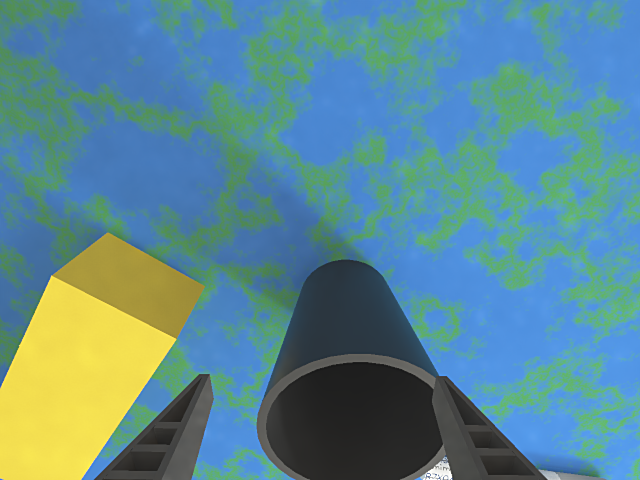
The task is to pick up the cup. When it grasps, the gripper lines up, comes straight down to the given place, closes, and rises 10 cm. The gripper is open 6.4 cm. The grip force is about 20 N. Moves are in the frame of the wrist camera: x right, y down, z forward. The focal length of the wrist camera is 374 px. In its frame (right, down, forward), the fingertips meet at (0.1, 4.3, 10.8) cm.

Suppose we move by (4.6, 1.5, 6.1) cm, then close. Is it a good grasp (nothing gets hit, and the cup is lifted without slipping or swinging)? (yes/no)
yes
